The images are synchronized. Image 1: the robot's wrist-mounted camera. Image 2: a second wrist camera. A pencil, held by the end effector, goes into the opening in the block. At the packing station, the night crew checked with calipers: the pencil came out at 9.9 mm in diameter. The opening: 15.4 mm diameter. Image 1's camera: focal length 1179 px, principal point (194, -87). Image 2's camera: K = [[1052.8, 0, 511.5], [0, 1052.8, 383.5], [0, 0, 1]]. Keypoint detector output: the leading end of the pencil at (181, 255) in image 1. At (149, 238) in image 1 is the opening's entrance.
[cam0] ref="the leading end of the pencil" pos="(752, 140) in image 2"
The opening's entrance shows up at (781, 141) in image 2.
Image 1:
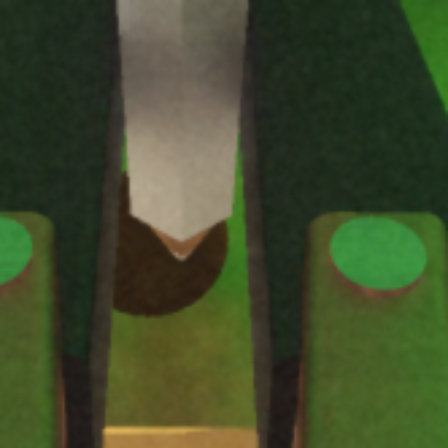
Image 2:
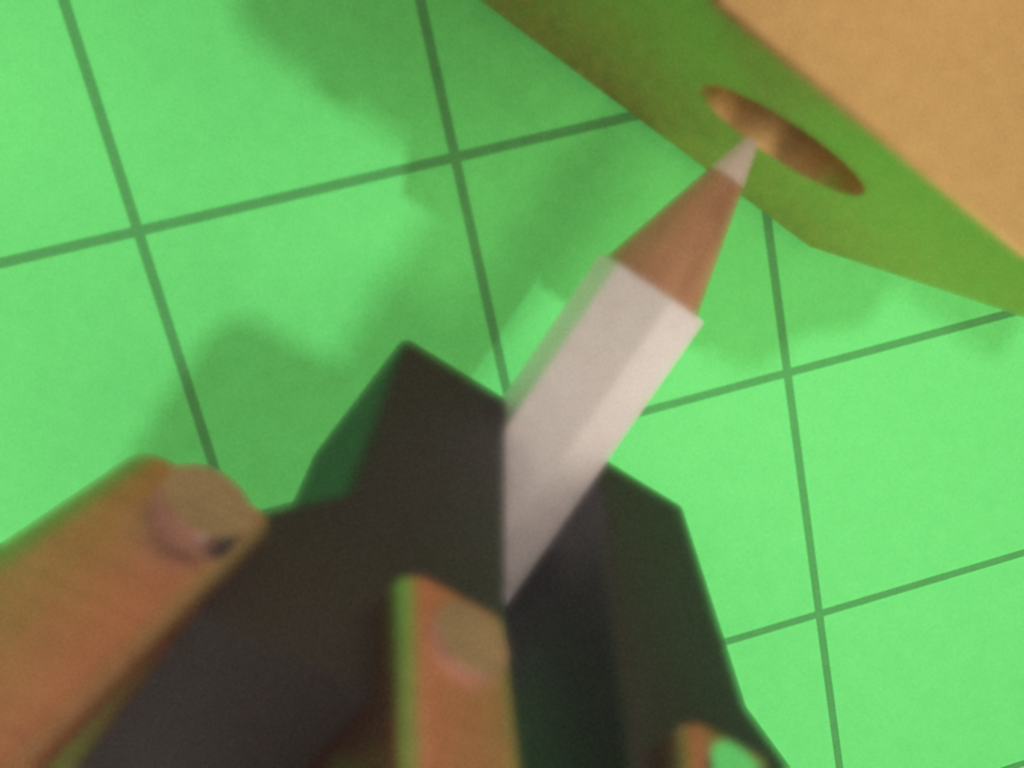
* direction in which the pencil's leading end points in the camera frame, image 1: [-0.01, 0.64, 0.76]
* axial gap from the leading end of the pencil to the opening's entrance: 2 mm
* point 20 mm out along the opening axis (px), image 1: (145, 135)
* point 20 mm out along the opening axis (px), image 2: (638, 347)
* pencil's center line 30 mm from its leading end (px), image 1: (182, 85)
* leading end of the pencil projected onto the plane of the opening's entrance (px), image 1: (181, 263)
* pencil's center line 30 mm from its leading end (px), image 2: (534, 457)
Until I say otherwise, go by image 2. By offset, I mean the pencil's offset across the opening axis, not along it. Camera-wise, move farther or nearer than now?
Farther
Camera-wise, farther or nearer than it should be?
Nearer
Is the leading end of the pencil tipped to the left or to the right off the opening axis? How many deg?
0 degrees
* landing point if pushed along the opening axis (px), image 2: (766, 120)
